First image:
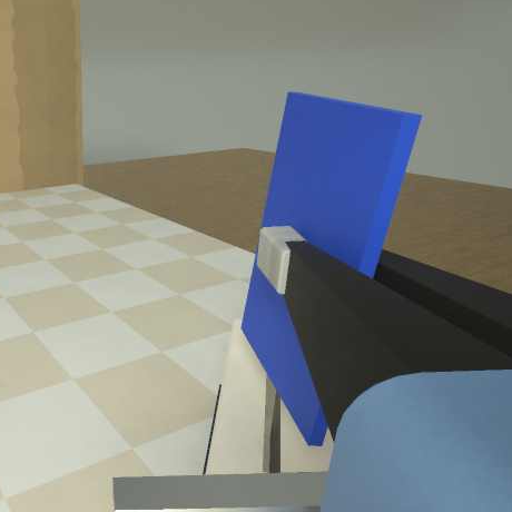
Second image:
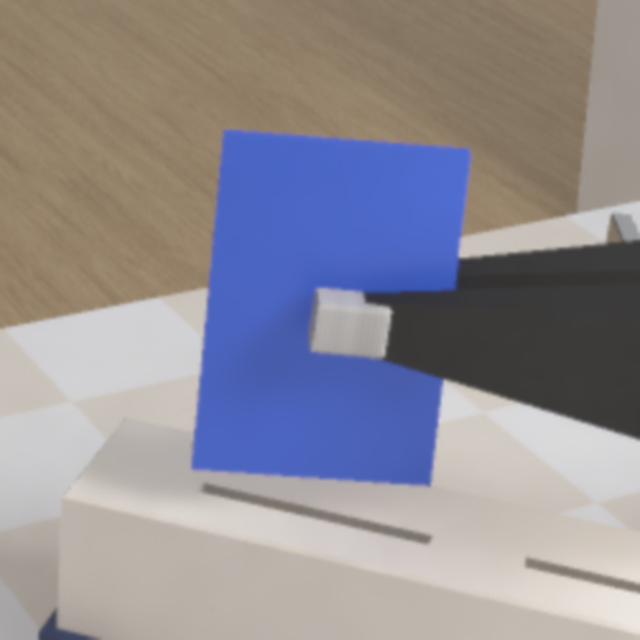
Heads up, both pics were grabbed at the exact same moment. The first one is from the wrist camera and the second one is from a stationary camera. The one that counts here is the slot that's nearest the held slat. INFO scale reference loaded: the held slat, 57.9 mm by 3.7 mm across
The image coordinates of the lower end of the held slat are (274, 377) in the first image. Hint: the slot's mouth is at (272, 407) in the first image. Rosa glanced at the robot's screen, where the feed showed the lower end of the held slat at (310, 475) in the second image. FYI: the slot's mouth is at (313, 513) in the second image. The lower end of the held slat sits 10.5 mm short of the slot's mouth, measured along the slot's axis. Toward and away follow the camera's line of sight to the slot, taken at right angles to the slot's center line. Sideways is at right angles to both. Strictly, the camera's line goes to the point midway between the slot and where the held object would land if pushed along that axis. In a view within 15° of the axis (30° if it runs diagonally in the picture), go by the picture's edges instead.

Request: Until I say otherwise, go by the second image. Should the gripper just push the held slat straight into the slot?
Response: No. Tilt the held slat's rear end 2° to the left and 4° toward the viewer, pivoting on its leading end. Twist it 21° clockwise, as seen from its rear end. Move the held slat 1 mm to the right. Then slide it straight in.
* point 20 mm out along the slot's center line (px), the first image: (279, 353)
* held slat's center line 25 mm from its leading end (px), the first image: (290, 308)
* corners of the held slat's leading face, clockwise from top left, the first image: (240, 328), (250, 329), (321, 446), (307, 446)
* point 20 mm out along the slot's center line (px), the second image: (318, 439)
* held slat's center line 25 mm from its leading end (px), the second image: (321, 378)
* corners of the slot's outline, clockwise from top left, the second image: (202, 482), (433, 535), (428, 545), (196, 491)
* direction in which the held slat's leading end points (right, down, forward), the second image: [-0.09, 0.98, 0.20]
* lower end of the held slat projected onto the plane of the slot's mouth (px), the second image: (308, 513)
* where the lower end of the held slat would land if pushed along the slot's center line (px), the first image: (270, 405)

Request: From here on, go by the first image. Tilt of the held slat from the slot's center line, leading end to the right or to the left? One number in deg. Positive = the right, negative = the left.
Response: -5

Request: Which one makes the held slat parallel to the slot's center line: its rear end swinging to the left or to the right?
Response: left
